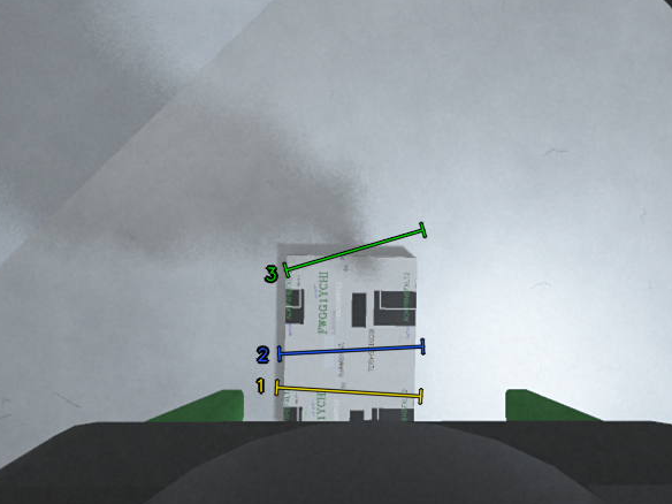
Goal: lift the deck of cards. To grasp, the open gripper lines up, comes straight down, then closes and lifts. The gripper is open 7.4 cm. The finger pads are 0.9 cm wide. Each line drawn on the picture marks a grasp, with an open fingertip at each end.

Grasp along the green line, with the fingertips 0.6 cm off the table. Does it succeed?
No.
